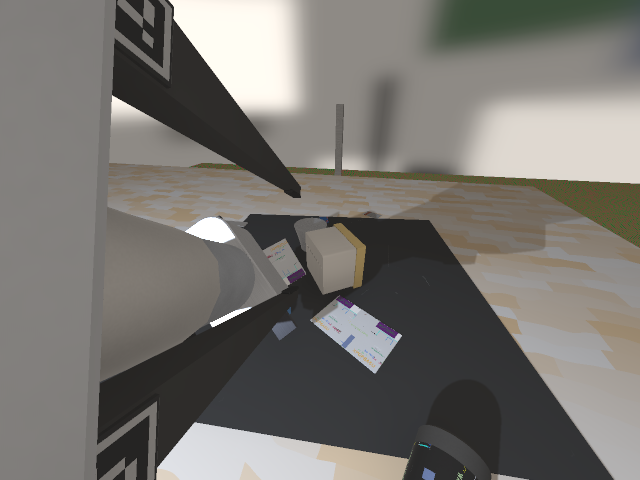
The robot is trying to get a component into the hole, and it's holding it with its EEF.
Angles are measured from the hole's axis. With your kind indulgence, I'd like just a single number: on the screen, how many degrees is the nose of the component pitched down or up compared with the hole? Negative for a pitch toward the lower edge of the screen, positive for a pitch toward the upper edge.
+17°
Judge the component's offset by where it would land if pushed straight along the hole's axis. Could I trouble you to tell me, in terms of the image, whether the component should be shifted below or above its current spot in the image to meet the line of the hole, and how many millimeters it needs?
Below, 5.0 mm
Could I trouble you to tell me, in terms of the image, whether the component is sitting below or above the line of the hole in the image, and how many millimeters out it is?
Above, 5.0 mm
